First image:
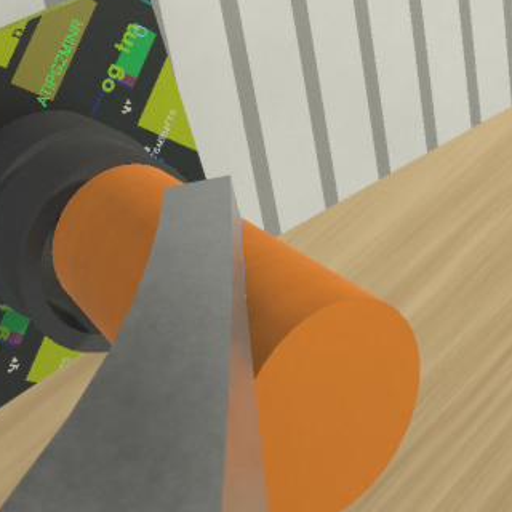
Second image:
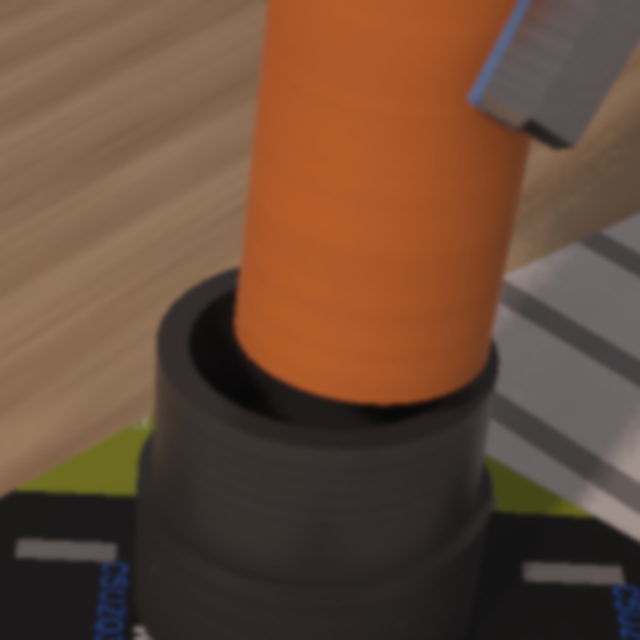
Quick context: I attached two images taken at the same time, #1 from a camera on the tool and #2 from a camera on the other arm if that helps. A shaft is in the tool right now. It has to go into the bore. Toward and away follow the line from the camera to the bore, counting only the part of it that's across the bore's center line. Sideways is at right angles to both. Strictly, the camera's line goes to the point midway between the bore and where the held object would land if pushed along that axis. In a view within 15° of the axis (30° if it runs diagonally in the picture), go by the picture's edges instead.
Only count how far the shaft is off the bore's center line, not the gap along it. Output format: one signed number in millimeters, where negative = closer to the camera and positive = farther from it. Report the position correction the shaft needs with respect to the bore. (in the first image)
4.6
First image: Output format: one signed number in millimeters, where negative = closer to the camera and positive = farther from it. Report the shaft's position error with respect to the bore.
-4.6
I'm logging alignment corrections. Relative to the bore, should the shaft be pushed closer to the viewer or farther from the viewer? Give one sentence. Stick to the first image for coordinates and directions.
It should be pushed farther from the viewer.
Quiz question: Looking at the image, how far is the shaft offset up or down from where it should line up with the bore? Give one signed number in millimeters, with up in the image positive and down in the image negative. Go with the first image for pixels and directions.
+3.4 mm
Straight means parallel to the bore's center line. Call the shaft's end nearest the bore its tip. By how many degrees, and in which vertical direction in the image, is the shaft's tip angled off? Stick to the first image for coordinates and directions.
2° up
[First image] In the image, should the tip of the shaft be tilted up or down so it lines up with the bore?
down
